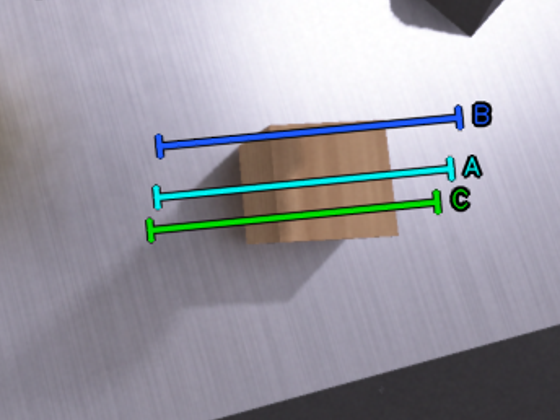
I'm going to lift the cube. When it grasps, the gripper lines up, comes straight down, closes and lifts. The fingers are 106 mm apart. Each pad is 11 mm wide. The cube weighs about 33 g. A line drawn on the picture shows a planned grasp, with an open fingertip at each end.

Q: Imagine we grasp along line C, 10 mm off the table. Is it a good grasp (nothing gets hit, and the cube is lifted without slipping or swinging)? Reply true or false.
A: true
